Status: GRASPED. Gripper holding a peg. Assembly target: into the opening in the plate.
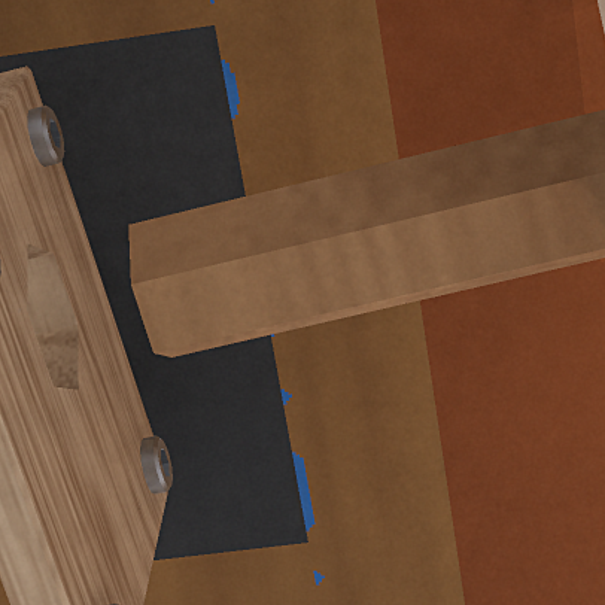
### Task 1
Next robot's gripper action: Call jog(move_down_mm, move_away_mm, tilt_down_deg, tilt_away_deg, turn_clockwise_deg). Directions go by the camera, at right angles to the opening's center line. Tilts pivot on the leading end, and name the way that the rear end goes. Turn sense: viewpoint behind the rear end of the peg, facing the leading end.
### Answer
jog(0.3, 0.1, 0, 0, 0)
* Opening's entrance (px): [53, 317]
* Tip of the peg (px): [150, 292]
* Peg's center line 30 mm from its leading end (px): [493, 211]
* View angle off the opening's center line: 73.7°
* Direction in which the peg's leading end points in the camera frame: [-0.96, 0.23, 0.13]
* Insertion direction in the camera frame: [-0.96, 0.23, 0.13]
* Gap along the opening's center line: 8.9 mm
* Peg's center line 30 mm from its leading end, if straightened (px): [493, 211]
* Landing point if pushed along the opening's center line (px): [52, 315]
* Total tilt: 0.0°
